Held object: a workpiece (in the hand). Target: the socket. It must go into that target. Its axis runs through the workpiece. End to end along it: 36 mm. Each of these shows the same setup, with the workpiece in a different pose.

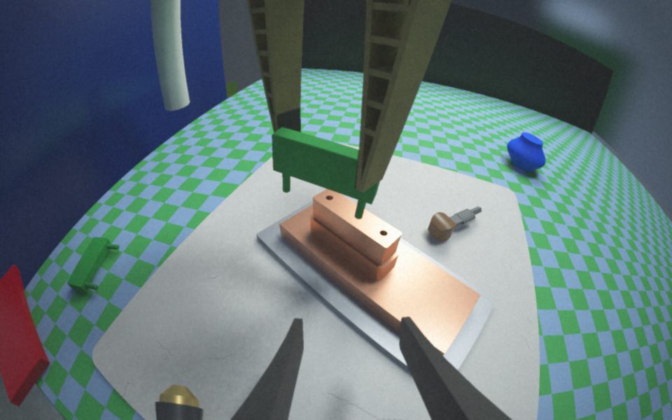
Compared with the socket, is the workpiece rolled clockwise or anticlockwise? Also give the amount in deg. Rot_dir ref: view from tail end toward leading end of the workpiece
anticlockwise, 23°
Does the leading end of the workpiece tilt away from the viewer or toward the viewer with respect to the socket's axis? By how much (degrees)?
away, 3°
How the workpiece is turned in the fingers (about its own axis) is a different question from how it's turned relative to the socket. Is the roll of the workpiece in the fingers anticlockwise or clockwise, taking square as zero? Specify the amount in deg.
anticlockwise, 23°
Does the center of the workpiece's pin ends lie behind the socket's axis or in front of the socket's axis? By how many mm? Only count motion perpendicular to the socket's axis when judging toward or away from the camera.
in front, 7.2 mm

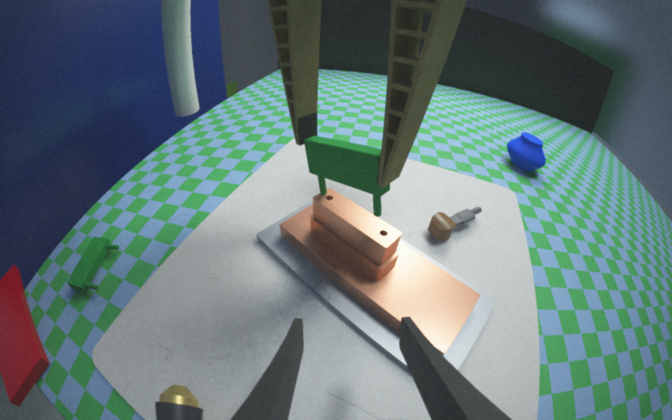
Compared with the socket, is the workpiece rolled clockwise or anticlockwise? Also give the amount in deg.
0°
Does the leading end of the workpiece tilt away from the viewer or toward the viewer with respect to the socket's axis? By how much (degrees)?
toward, 8°
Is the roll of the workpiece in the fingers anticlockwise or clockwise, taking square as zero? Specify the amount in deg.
0°
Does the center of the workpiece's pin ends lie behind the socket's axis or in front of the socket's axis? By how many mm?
behind, 3.2 mm

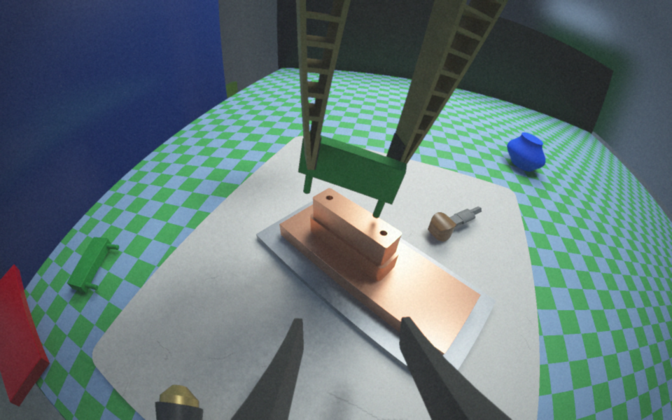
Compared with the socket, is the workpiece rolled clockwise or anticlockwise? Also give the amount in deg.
anticlockwise, 28°
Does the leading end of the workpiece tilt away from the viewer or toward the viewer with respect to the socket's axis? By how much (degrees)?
away, 1°
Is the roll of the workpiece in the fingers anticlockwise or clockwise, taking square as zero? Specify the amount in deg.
clockwise, 28°
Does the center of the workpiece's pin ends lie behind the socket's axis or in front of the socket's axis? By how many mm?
behind, 1.1 mm

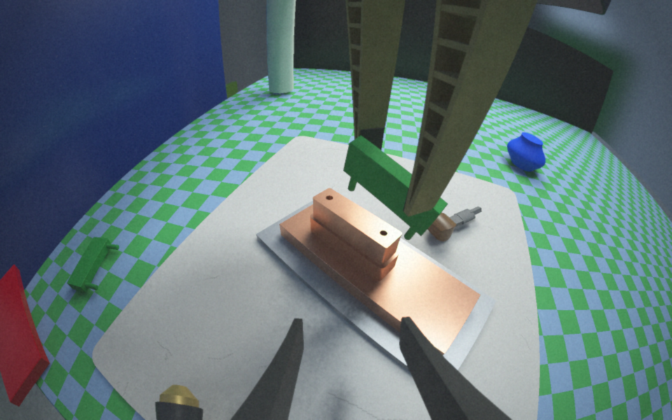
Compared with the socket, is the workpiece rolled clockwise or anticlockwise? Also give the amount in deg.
anticlockwise, 2°
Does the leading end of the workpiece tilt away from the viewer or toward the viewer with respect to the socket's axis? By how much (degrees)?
away, 16°
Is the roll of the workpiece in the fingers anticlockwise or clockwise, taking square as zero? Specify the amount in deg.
anticlockwise, 25°
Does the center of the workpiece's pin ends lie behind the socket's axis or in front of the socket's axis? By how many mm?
in front, 2.4 mm

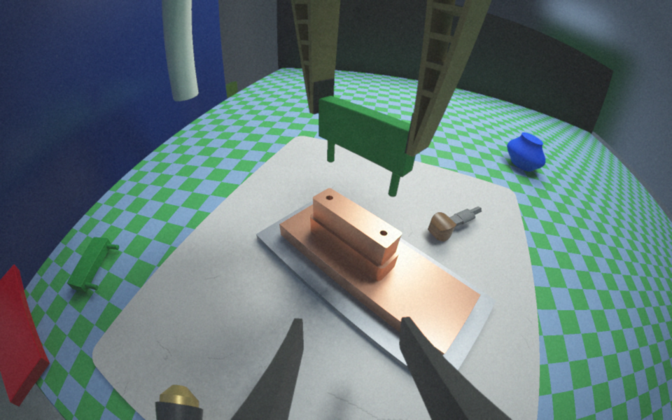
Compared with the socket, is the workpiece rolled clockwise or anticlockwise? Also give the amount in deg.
0°
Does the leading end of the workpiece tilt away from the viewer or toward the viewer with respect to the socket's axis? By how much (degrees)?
0°
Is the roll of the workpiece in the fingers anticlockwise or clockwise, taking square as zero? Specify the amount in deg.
0°
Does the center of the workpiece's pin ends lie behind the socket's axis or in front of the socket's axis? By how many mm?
0.0 mm

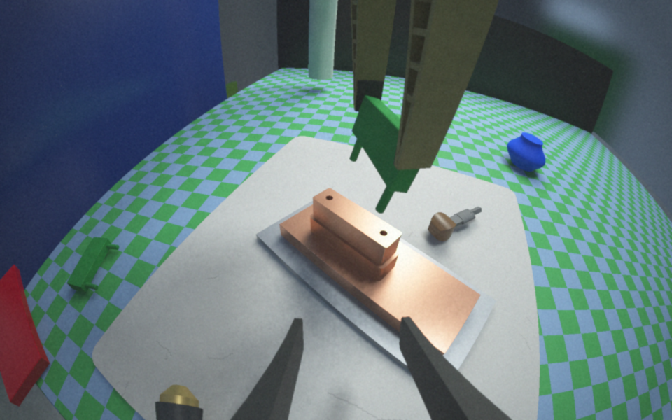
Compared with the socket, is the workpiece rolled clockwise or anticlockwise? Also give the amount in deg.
clockwise, 32°
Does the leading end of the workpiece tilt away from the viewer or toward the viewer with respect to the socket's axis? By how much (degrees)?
toward, 4°
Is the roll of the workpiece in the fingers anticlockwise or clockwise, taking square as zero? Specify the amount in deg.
anticlockwise, 2°
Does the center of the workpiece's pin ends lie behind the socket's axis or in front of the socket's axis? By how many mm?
in front, 6.9 mm

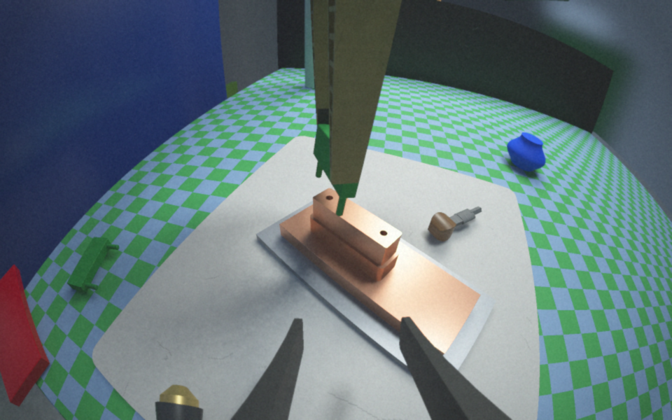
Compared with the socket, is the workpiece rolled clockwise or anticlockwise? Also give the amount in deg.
clockwise, 27°
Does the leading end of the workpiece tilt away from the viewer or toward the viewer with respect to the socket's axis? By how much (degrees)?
toward, 5°
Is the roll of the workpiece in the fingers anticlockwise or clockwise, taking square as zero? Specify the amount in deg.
anticlockwise, 9°
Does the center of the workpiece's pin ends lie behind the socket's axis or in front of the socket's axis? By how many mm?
behind, 16.1 mm

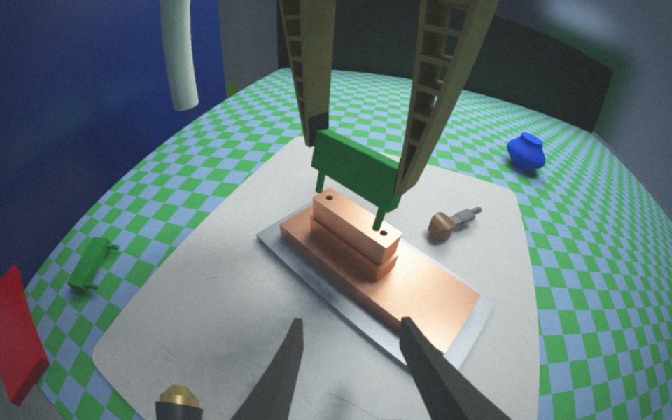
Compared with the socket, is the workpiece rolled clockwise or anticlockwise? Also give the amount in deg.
0°
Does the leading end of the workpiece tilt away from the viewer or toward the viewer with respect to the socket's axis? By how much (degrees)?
toward, 9°
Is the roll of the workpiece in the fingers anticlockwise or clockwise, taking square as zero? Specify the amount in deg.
0°
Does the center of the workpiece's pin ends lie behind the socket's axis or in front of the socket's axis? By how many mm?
in front, 6.7 mm
